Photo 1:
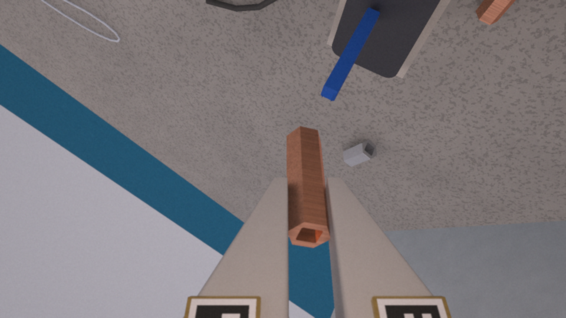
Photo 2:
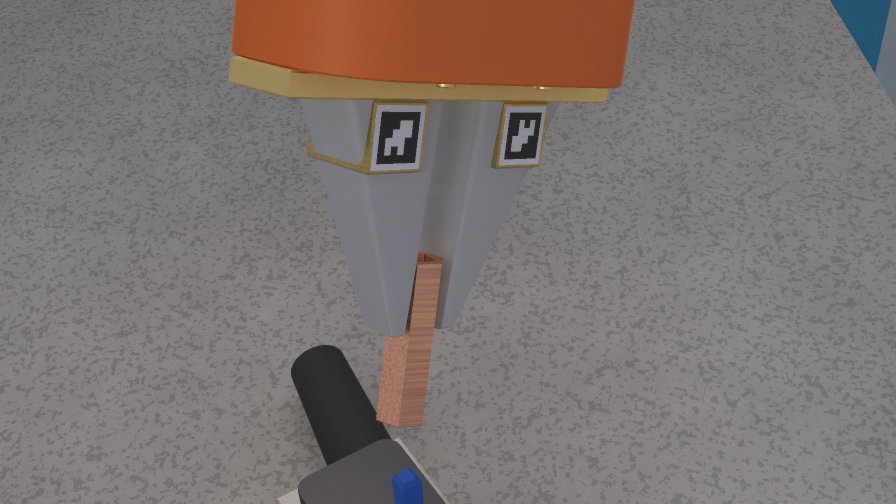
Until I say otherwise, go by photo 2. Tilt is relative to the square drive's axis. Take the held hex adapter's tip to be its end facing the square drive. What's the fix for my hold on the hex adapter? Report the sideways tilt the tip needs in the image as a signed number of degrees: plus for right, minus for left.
12°
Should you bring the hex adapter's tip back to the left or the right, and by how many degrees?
The right, 12°
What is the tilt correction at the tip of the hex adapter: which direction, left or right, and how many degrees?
Right, 12°
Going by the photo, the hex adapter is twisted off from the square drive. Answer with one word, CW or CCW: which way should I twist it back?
CCW
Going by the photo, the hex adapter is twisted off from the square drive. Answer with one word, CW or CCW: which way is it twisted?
CW
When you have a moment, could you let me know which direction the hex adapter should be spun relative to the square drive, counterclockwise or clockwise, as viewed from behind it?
Counterclockwise
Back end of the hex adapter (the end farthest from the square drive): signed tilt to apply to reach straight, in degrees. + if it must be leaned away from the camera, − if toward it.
-26°
